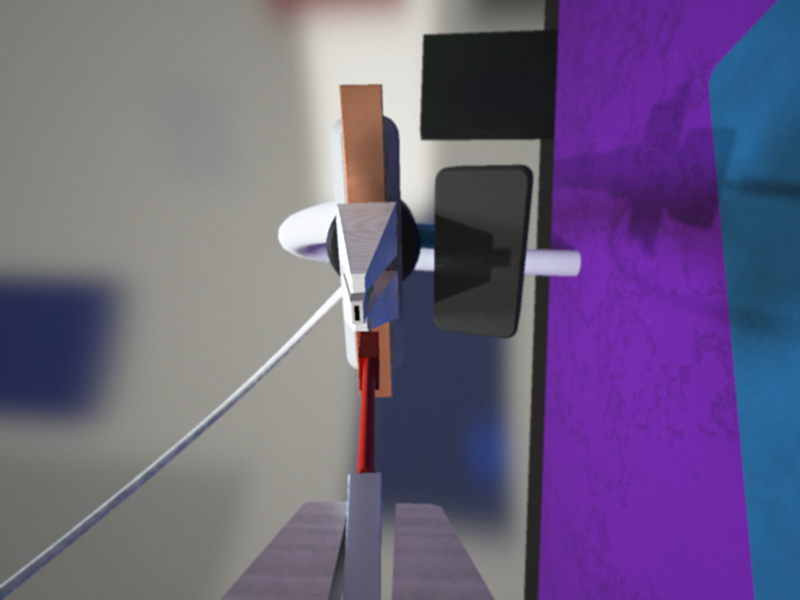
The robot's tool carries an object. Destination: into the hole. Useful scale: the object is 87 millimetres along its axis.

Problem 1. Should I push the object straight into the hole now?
Not yet. Tilt the object's back end 3° to the left, pivoting on its tip. Shift the object 4.2 mm to the left and 1.4 mm toward the viewer. Then push it straight in.
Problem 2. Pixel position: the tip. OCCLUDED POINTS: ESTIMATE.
(370, 324)
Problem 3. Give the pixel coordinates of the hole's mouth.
(357, 313)
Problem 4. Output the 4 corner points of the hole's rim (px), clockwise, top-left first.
(354, 305), (359, 305), (359, 320), (355, 320)
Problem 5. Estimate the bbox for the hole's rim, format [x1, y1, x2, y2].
[354, 305, 359, 320]
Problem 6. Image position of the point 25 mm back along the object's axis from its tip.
(369, 370)
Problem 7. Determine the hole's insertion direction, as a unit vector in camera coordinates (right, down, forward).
[-0.02, -0.34, 0.94]
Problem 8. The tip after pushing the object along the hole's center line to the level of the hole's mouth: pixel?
(370, 320)
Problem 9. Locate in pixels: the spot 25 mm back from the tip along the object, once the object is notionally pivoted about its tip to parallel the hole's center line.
(363, 371)
